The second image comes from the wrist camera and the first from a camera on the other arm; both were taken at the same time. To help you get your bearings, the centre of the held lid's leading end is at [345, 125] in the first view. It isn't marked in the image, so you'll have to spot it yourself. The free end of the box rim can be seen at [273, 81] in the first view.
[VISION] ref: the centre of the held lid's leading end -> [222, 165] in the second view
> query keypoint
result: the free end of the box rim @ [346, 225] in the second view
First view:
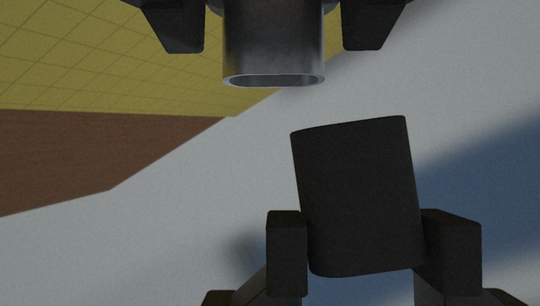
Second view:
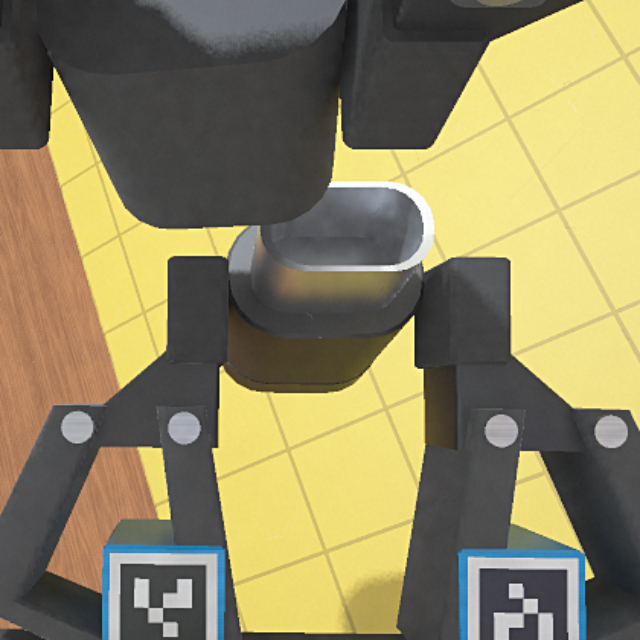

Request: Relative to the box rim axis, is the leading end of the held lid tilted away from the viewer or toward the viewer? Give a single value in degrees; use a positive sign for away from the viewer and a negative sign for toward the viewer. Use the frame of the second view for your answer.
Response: 2
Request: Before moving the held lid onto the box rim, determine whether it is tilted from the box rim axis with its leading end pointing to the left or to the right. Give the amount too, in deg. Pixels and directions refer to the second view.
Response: 7° right
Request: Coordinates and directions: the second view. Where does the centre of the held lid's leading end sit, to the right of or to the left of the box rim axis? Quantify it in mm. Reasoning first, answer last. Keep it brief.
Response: Leading end at [222, 165], box rim at [346, 225]
Gap along the axis ≈ 10.1 mm
Pushed straight on, it lands at [219, 200]
Its miss has a component of 129.3 px to the left
Scale that way ≈ 7.32 px/mm
Offset = 129.3 / 7.32 = 17.7 mm
So: 17.7 mm left
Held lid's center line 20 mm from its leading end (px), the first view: [357, 207]
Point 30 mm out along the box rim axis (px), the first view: [275, 210]
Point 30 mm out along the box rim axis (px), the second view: [403, 100]
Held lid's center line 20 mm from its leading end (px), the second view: [203, 71]
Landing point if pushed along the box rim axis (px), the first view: [344, 83]
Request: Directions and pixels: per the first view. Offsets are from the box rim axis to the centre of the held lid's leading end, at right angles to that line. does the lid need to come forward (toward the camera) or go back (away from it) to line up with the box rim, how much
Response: forward, 5.5 mm
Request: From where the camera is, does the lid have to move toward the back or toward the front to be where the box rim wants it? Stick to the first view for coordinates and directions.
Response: front
